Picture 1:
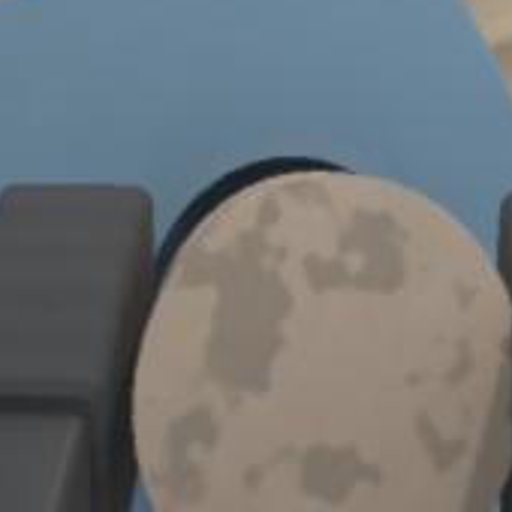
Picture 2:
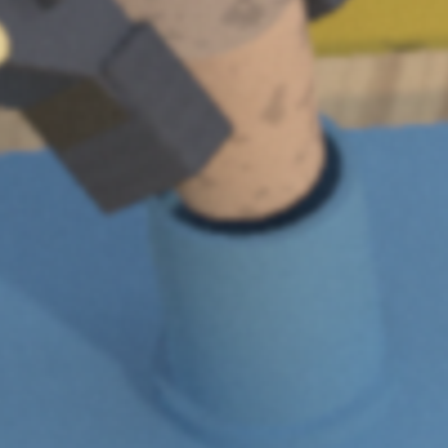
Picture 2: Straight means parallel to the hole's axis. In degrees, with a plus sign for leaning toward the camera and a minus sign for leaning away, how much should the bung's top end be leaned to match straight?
-3°

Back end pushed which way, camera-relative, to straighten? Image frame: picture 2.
Away from the camera.

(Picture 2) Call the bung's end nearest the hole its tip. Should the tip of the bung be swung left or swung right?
It should be swung left.

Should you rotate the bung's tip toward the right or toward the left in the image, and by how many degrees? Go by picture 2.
Toward the left, 4°

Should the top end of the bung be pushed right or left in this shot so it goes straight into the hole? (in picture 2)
Right.
